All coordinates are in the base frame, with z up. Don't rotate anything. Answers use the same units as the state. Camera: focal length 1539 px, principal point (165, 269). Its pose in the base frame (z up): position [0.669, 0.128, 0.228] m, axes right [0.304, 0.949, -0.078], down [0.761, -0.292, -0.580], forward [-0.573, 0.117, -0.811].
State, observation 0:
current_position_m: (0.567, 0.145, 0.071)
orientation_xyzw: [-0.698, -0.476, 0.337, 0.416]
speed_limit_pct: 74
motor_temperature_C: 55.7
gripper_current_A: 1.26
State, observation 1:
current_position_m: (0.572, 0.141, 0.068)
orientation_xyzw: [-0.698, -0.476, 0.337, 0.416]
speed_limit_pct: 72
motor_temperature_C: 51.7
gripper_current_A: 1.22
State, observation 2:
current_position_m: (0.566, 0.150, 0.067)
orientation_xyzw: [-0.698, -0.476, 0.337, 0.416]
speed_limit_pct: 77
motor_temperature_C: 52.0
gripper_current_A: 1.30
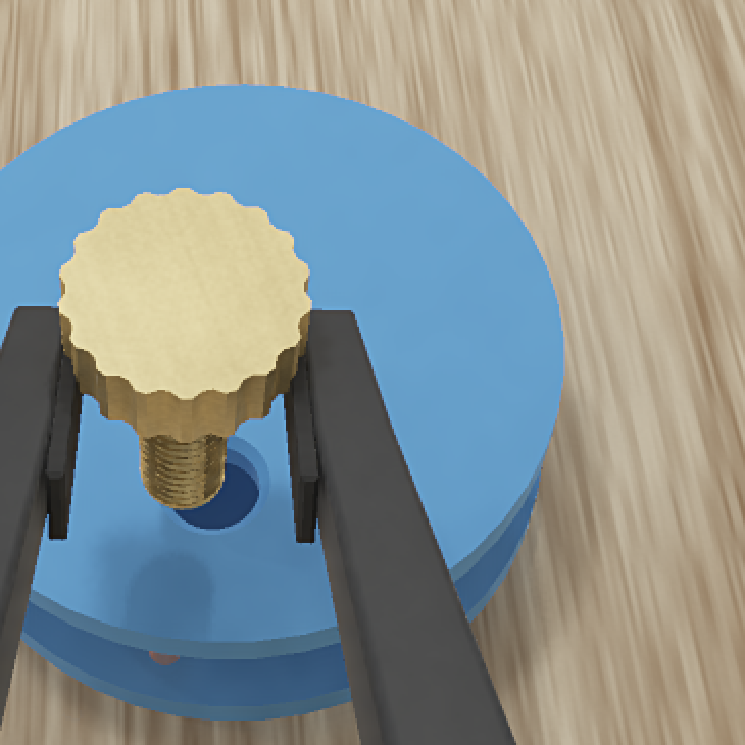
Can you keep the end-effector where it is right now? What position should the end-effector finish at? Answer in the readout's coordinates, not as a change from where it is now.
(0.566, 0.150, 0.067)

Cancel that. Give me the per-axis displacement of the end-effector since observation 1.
(-0.006, 0.009, -0.001)
